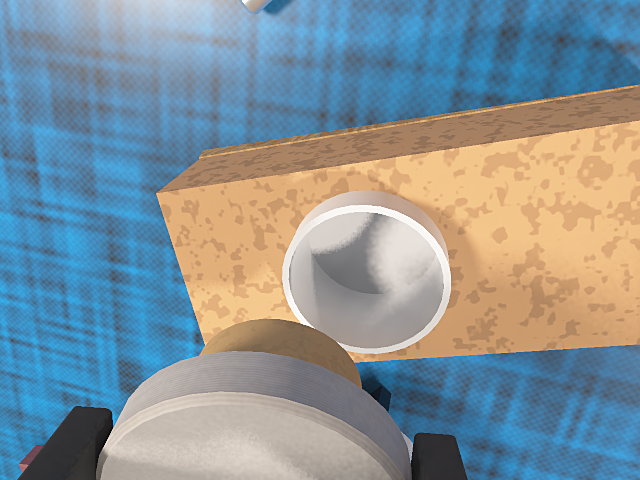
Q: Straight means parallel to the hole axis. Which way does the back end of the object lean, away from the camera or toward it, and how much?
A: Away from the camera, 4 degrees.
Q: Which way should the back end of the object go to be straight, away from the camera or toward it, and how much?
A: Toward the camera, 4 degrees.
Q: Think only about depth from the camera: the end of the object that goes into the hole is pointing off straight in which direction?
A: Toward the camera
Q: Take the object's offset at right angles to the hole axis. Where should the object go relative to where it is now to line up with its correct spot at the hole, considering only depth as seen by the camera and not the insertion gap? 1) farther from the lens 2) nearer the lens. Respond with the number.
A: 2
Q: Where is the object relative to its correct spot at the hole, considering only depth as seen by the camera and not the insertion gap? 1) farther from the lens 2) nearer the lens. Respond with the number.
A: 1
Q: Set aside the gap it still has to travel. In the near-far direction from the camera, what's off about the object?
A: It's too far from the camera.
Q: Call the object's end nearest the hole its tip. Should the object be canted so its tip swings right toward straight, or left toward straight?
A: Right
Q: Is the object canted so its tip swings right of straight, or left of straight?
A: Left
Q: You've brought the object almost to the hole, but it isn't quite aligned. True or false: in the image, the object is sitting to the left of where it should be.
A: True
